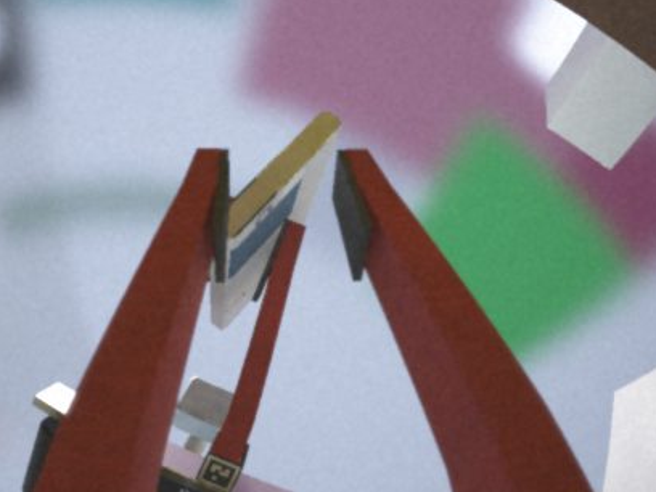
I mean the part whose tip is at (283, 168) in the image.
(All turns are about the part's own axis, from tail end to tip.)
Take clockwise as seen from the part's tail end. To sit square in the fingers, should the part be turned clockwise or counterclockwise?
clockwise
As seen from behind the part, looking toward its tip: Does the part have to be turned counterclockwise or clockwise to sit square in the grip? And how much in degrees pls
clockwise, 17°
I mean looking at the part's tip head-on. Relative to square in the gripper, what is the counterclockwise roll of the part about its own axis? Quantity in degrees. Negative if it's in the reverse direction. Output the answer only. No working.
-17
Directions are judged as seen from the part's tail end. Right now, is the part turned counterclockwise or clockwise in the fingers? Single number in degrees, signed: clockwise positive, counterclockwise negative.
-17
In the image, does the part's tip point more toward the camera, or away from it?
toward
